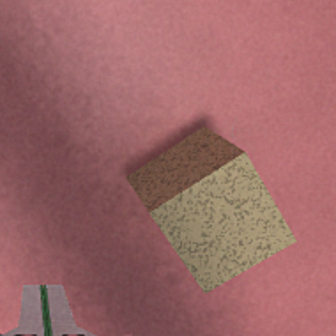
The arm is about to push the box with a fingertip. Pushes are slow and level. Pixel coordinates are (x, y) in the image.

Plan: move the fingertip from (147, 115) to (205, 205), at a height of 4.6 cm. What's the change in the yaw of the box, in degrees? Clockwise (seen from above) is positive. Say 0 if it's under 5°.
0
